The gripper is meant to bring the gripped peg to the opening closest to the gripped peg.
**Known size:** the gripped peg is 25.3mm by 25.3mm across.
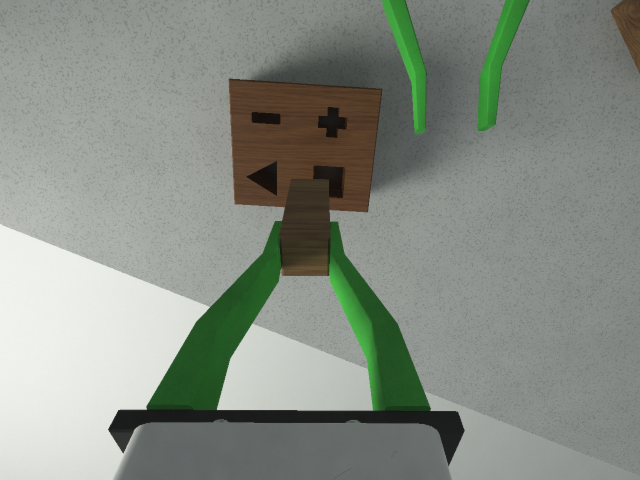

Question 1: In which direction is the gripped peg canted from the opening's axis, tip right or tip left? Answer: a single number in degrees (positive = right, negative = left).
-0.8
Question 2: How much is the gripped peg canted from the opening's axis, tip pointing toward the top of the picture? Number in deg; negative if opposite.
9.5
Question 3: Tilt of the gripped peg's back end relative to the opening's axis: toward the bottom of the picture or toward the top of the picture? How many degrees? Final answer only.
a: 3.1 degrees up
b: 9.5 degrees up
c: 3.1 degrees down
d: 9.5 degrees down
d
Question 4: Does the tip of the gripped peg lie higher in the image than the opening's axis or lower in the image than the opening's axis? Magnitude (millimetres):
1 mm higher
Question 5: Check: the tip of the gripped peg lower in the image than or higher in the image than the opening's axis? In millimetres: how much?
1 mm higher
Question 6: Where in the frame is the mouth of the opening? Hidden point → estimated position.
(328, 182)
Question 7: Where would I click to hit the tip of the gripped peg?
(310, 195)
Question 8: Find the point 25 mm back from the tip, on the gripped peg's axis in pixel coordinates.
(308, 212)
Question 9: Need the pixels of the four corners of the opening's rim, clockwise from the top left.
(313, 165), (345, 167), (343, 198), (312, 196)
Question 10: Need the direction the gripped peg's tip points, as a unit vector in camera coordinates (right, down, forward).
[0.00, -0.53, 0.85]
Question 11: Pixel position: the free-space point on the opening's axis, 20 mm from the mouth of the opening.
(328, 188)
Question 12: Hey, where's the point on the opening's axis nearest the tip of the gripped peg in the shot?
(328, 197)
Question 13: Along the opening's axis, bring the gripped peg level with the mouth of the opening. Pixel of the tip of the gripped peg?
(312, 180)
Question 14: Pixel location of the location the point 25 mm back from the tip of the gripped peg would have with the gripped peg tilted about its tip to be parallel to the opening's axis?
(308, 206)
